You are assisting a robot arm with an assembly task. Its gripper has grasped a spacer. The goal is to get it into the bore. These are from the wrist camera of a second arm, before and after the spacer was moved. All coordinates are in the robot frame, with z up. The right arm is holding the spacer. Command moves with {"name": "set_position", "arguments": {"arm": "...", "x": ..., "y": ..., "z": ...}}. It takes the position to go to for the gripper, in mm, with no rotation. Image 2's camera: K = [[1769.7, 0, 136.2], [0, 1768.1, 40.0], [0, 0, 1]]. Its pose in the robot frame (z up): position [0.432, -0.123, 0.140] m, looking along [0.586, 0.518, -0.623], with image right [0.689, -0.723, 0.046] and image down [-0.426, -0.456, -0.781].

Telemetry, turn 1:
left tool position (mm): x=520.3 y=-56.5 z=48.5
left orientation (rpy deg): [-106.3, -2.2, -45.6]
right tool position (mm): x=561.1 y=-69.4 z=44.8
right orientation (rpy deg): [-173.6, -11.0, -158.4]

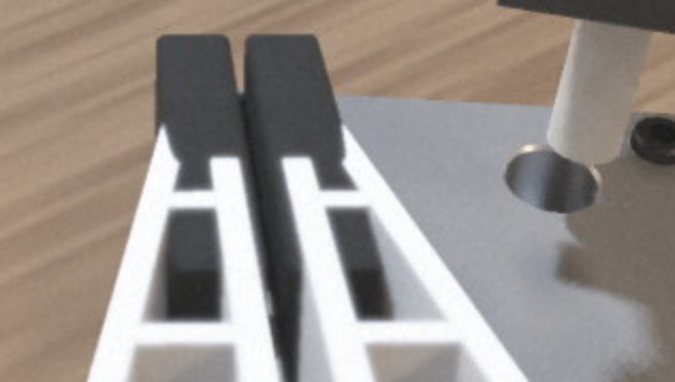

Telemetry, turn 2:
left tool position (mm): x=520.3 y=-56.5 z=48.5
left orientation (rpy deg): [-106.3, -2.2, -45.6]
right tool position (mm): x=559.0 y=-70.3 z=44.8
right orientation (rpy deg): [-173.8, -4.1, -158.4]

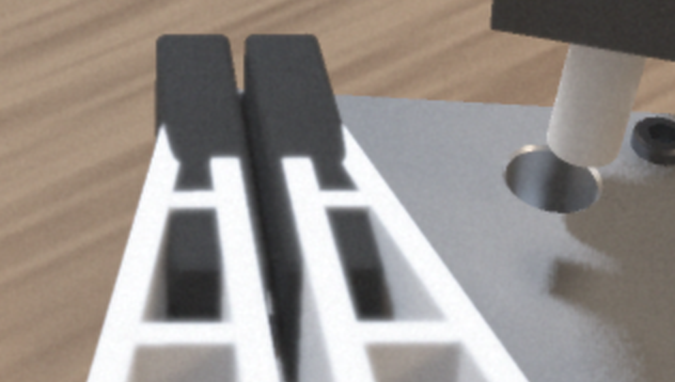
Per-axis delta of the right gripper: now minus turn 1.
x=-2.1 y=-0.9 z=0.0
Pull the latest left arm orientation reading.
[-106.3, -2.2, -45.6]
